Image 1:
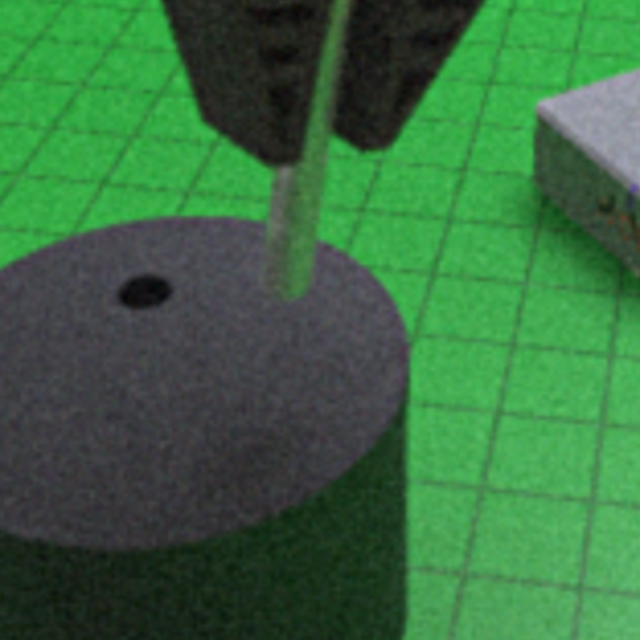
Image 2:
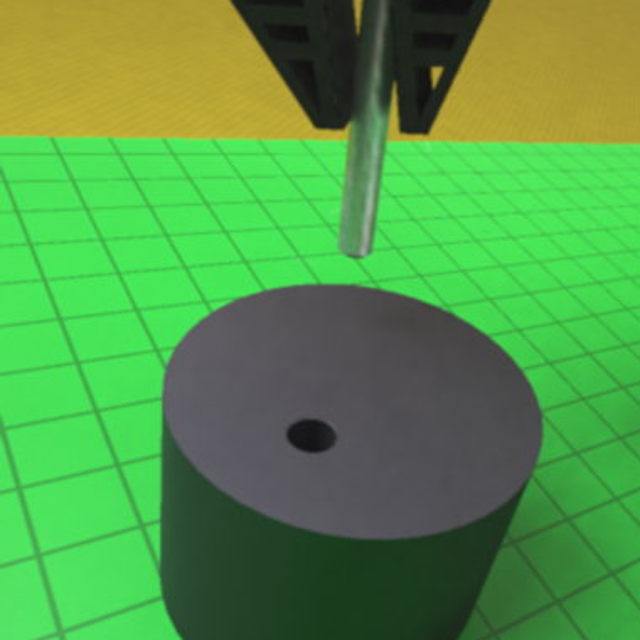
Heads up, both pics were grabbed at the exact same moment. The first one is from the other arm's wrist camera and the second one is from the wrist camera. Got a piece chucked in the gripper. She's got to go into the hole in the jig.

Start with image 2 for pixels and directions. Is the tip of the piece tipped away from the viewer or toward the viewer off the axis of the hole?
toward
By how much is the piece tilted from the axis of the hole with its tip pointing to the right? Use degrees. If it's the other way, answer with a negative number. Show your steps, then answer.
Tip at (354, 253)
30 mm back along its center line: (379, 35)
If it were straight, that would be at (392, 46)
The difference has a component of 15.1 px to the left
At about 8.39 px/mm, that's 15.1 / 8.39 = 1.8 mm
Its tail end leans asin(1.8 / 30) = 3° that way, so its tip points to the right
So: 3
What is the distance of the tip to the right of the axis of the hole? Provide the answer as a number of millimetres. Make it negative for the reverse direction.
1.2
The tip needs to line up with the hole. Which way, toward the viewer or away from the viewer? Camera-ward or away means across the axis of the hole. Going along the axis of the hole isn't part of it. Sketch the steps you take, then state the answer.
Image 2: tip at (354, 253), hole at (312, 434)
Image 1: tip at (283, 287), hole at (144, 291)
Let g be the gap along the axis, d the offset away from image 2's camera, and s the offset to the right in image 2
s ≈ 1.2 mm
In image 2 it looks 26.6 mm out along the axis: 0.71 g + 0.7 d - 0.01 s = 26.6
In image 1 it looks -1.5 mm out along the axis: 0.79 g - 0.49 d - 0.37 s = -1.5
Solving: g = 13.7 mm, d = 24.2 mm
So: toward
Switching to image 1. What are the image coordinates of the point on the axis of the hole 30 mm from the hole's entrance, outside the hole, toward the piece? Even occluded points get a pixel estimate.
(126, 64)
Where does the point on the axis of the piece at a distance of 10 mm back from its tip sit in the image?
(294, 210)
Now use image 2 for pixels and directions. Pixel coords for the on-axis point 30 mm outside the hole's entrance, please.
(347, 235)
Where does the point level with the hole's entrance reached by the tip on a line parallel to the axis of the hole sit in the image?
(340, 327)
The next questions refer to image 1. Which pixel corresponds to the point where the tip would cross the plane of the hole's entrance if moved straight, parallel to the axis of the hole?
(287, 390)
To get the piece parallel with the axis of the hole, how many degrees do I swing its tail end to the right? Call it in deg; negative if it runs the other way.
-7
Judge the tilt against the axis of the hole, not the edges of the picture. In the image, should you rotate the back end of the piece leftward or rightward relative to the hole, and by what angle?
Leftward, 7°
